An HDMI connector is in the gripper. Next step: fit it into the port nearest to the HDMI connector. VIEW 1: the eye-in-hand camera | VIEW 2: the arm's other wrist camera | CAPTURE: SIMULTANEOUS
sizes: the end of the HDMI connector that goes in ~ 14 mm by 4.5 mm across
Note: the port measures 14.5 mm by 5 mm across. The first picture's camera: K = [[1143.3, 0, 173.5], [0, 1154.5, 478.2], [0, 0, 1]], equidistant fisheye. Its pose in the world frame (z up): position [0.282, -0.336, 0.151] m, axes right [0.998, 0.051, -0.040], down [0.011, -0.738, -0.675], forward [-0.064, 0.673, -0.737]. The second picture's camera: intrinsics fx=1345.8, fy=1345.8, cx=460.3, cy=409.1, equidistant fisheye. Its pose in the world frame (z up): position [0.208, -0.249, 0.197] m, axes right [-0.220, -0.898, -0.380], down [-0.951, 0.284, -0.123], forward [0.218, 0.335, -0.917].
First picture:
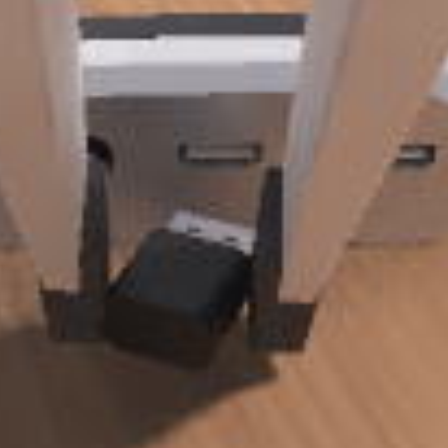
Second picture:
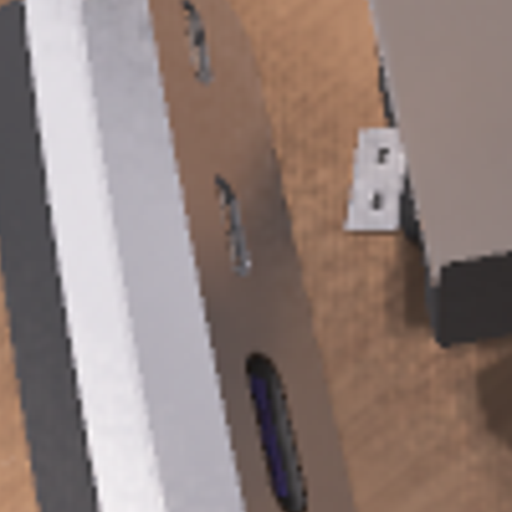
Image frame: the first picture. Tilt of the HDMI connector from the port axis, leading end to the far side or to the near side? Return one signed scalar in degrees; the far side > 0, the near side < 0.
2

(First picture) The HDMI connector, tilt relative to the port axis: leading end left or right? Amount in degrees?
right, 20°

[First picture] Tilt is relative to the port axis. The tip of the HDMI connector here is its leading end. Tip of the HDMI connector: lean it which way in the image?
Left

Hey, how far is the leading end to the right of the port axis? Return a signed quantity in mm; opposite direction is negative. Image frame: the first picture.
0.0

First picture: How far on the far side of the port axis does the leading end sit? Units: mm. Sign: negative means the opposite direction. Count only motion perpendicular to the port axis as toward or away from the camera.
3.2
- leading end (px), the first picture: [220, 232]
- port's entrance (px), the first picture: [220, 156]
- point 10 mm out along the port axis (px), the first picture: [220, 188]
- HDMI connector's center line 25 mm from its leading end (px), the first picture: [160, 323]
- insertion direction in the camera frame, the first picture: [0.03, -0.74, 0.67]
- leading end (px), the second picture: [359, 185]
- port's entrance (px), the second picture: [233, 226]
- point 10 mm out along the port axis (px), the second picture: [296, 199]
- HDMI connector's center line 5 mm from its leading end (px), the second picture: [392, 183]
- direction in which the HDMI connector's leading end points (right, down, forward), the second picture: [-0.91, -0.03, 0.42]
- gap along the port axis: 17.9 mm
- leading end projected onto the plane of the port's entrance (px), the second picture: [245, 232]
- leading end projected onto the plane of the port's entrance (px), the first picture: [220, 172]

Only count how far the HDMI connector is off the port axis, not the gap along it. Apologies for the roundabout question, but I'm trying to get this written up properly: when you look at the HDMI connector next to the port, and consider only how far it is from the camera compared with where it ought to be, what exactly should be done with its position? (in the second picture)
Move it closer to the camera

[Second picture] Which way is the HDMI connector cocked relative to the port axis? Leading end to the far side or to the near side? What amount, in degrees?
far side, 11°

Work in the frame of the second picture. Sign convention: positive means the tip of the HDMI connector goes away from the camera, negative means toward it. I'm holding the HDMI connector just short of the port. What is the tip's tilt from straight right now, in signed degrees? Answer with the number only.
11

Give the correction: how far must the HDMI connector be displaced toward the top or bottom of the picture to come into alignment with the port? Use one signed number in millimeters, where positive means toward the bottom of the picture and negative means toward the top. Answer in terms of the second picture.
-1.4 mm

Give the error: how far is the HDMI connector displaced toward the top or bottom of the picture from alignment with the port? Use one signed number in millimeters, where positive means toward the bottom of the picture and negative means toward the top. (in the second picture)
+1.4 mm
